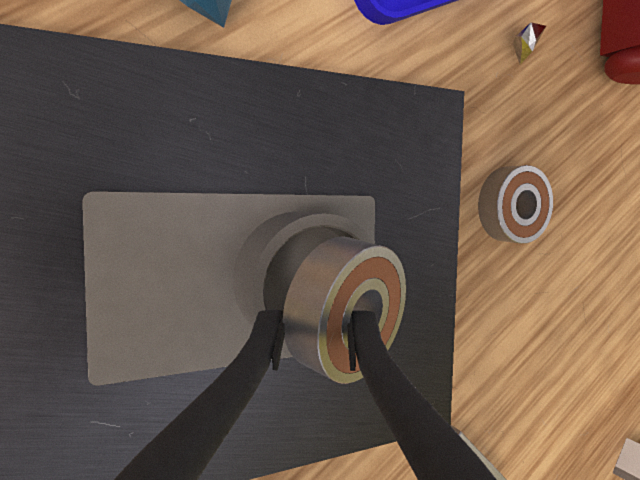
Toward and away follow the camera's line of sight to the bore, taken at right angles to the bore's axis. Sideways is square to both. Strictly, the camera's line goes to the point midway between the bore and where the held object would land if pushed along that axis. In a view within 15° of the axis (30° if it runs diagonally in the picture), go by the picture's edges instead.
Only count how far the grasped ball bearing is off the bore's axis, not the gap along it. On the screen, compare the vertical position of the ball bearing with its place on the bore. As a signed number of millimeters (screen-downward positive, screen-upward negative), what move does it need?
-3.3 mm

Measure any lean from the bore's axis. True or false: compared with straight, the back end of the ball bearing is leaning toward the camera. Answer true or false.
false

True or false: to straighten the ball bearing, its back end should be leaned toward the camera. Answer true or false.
true

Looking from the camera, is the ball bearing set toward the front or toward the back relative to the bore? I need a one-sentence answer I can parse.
It is set toward the front.

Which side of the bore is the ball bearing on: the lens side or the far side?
the lens side
